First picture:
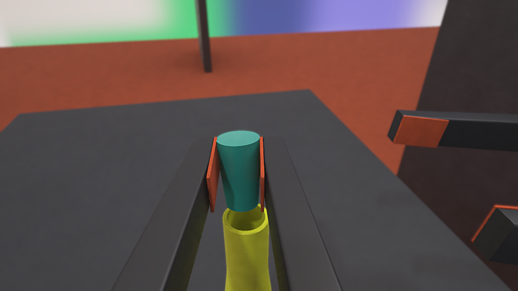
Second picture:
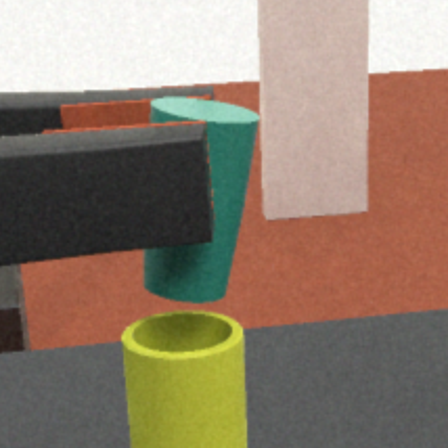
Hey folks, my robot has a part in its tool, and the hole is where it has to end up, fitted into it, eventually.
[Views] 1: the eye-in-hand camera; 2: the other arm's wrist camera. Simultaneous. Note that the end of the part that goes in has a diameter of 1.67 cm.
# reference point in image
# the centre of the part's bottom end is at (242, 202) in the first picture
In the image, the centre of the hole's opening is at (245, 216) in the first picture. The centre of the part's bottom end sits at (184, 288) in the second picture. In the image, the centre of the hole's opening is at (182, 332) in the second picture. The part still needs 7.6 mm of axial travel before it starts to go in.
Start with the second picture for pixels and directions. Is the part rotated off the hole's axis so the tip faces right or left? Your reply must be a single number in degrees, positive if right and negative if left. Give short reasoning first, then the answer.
Tip at (184, 288)
30 mm back along its center line: (204, 113)
If it were straight, that would be at (174, 113)
The difference has a component of 30.7 px right
At about 6.19 px/mm, that's 30.7 / 6.19 = 5.0 mm
Its upper end leans asin(5.0 / 30) = 10° that way, so its tip points left
Final answer: -10
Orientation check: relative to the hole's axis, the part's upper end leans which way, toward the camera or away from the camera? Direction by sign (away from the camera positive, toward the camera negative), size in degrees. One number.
+1
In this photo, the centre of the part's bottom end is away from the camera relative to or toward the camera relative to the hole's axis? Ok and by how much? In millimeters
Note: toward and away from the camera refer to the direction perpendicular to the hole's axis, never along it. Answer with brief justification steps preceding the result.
The second picture: tip at (184, 288), hole at (182, 332)
The first picture: tip at (242, 202), hole at (245, 216)
Let g be the gap along the axis, d the offset away from the second picture's camera, and s the offset to the right in the second picture
s ≈ 0.8 mm
In the second picture it looks 7.5 mm out along the axis: 0.92 g + 0.38 d = 7.5
In the first picture it looks -1.3 mm across the axis (right is positive): -1.0 d - 0.05 s = -1.3
Solving: g = 7.6 mm, d = 1.3 mm
Final answer: away, 1.3 mm
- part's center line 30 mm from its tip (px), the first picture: (238, 139)
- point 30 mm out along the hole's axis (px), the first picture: (244, 161)
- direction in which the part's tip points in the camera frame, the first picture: [0.04, 0.93, 0.38]
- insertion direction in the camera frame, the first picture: [0.00, 0.85, 0.52]
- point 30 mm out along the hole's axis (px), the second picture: (172, 162)
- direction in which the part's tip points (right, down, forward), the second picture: [-0.14, 0.90, 0.41]
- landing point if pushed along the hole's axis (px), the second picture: (187, 329)
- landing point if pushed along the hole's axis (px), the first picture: (243, 215)
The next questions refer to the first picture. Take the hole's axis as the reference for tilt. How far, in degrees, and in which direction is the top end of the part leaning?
2° to the left
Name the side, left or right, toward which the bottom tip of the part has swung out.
right
